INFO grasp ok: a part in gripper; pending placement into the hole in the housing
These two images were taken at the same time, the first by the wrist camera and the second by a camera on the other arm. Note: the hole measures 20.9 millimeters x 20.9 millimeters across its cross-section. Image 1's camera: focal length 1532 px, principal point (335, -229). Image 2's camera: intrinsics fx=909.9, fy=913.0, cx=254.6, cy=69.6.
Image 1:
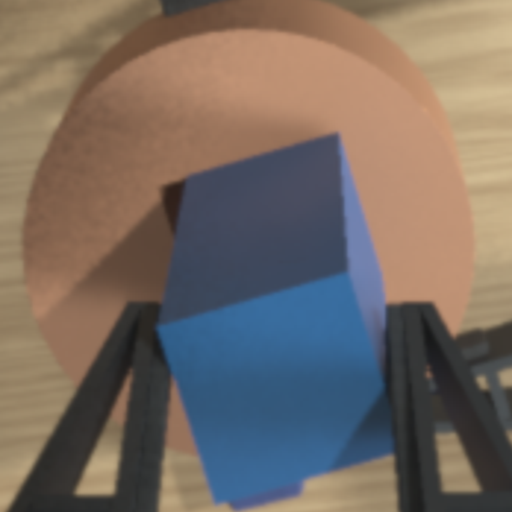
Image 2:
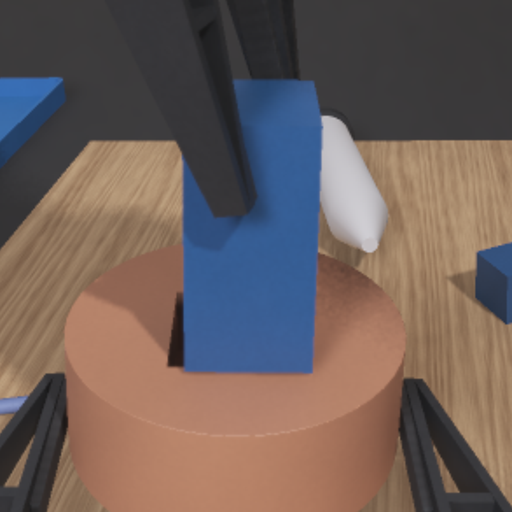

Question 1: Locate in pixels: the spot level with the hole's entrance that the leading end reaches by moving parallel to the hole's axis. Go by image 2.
(248, 339)
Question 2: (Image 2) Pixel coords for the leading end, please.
(248, 334)
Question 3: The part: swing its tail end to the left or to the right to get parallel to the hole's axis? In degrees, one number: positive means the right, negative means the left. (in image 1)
-1
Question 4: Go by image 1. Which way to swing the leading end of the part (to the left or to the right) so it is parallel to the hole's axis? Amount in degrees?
1 degree right
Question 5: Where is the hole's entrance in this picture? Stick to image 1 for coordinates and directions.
(265, 242)
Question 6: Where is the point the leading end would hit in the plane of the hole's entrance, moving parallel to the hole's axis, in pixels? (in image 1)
(285, 222)
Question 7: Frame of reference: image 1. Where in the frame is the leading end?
(285, 225)
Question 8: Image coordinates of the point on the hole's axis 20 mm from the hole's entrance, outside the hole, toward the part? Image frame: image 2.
(239, 214)
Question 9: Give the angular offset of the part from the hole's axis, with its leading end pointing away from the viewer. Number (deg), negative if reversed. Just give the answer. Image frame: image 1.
0
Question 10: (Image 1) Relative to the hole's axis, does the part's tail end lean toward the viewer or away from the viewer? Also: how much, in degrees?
0 degrees
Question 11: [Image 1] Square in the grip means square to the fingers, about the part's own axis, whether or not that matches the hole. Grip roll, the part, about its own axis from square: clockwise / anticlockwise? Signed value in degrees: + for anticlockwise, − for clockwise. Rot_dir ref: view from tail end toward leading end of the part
17
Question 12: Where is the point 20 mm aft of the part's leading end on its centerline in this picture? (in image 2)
(250, 218)
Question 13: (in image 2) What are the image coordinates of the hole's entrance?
(237, 328)
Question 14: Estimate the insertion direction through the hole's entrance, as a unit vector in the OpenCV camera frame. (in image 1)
[-0.01, -0.10, 0.99]
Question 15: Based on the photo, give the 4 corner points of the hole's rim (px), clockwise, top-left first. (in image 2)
(176, 291), (299, 293), (307, 369), (166, 367)
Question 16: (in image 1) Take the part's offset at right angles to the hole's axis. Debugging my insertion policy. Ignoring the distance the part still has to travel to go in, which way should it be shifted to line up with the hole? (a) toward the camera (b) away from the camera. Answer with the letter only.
b
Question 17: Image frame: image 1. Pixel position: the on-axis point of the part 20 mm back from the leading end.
(283, 300)
